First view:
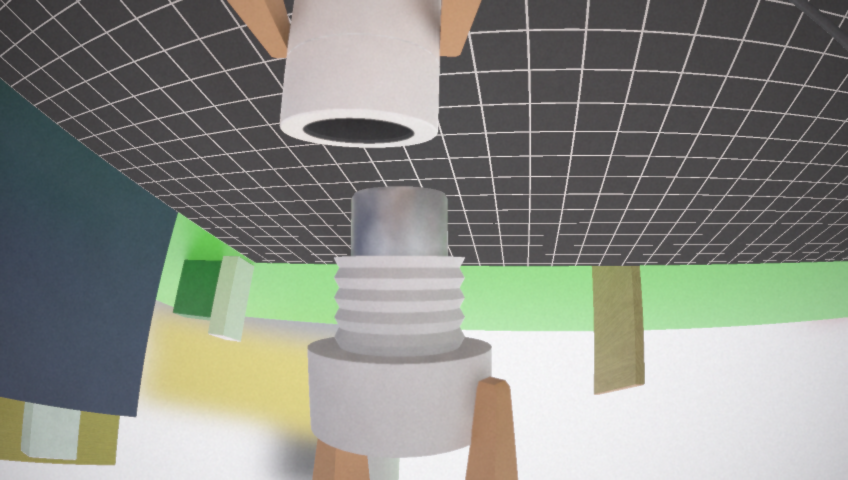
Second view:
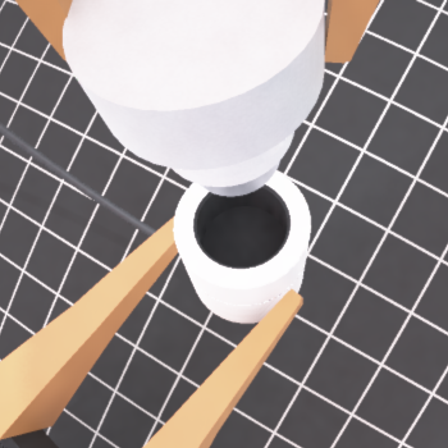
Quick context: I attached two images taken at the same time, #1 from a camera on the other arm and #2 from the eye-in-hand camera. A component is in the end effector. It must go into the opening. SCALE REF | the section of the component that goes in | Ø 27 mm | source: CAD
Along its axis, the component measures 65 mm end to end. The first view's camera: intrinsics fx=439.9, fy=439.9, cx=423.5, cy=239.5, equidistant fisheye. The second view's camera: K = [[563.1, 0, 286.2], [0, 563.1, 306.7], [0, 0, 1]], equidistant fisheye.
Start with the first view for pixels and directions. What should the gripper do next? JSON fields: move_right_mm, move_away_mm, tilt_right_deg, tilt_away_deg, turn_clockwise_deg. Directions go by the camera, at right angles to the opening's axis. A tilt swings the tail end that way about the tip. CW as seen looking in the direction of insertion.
{"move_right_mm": -12.0, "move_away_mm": -8.0, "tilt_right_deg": -1, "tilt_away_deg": 5, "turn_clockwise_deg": 0}
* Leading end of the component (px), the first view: (399, 195)
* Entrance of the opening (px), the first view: (358, 132)
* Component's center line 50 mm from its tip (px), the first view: (399, 372)
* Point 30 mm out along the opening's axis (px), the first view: (353, 244)
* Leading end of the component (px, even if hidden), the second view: (234, 156)
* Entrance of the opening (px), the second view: (241, 222)
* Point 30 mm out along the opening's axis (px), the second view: (236, 176)
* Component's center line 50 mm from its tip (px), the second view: (202, 48)
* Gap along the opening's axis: 1.58 cm
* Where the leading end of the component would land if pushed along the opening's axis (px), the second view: (237, 181)
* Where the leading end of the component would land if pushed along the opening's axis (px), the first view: (401, 140)
